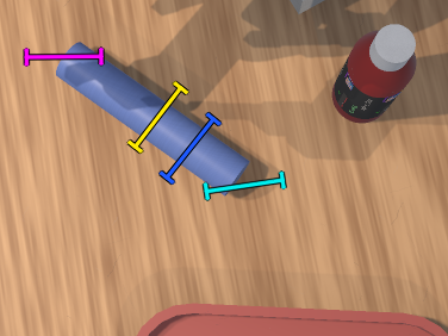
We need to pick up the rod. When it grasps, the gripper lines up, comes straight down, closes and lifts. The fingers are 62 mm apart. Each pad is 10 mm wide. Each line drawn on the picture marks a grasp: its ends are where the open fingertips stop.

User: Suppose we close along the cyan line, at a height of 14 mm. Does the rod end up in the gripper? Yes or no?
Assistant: No
